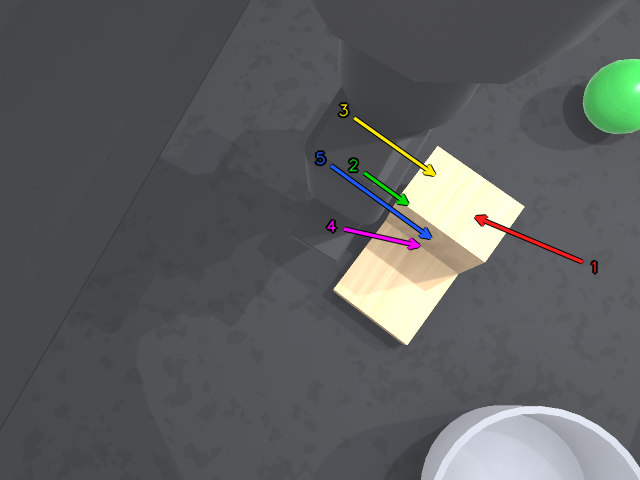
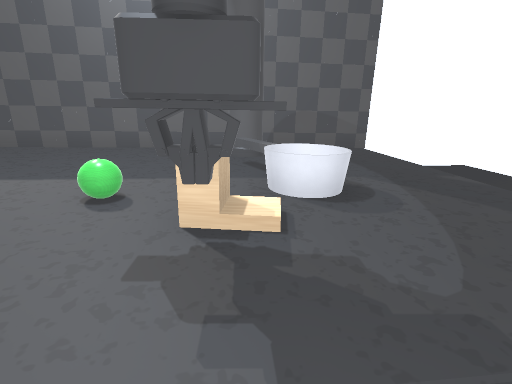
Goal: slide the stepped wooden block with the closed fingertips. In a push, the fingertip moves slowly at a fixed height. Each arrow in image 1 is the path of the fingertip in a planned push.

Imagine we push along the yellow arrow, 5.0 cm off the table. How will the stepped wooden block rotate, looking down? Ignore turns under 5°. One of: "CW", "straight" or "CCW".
CW
